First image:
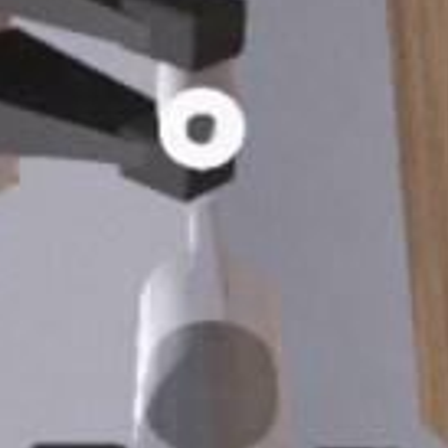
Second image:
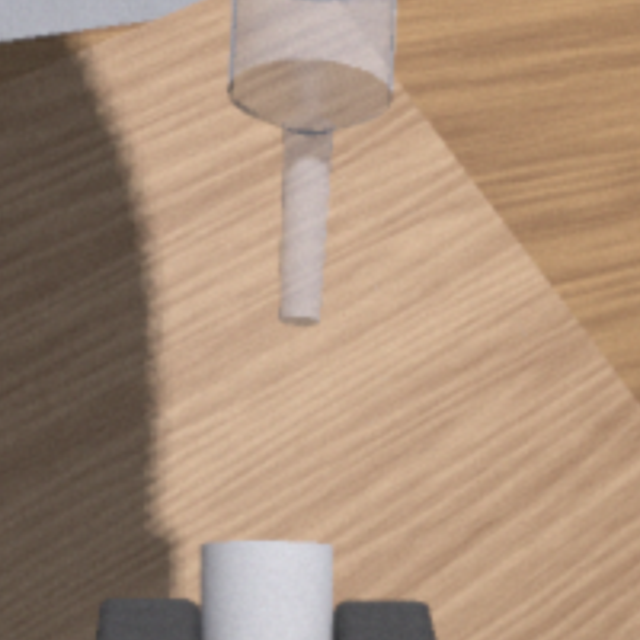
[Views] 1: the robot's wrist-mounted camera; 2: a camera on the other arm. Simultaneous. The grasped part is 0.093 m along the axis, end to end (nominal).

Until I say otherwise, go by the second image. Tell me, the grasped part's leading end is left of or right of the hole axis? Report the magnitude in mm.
3 mm right
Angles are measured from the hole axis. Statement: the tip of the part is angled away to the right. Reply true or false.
false
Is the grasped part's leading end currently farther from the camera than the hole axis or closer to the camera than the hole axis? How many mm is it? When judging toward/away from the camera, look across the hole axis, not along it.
0 mm
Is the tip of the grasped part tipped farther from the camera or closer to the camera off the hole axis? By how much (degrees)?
1° farther
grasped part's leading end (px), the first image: (205,214)
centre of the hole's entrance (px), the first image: (201,129)
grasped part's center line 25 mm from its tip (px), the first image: (208,313)
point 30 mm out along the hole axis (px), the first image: (210,218)
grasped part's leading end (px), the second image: (299,321)
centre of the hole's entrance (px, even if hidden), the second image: (266,545)
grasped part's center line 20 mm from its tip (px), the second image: (308,129)
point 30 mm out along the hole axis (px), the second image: (269,250)
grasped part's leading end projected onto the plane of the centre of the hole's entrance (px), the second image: (297,545)
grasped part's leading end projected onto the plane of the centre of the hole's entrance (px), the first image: (199,147)
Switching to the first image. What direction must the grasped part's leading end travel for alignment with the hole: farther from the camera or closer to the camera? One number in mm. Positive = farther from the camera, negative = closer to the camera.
-3
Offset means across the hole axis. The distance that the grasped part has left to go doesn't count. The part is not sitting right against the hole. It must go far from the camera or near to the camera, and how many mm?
Near to the camera, by 3 mm.
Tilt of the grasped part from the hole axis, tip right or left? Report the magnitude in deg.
2° right
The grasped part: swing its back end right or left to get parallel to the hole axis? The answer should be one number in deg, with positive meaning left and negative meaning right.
-2
